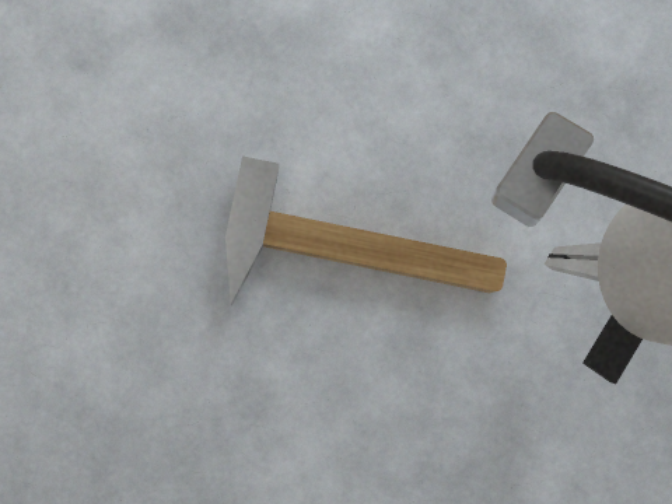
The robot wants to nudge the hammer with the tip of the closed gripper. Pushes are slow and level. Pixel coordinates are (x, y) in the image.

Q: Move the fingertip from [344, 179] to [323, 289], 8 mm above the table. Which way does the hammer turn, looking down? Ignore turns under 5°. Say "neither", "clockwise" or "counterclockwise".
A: clockwise
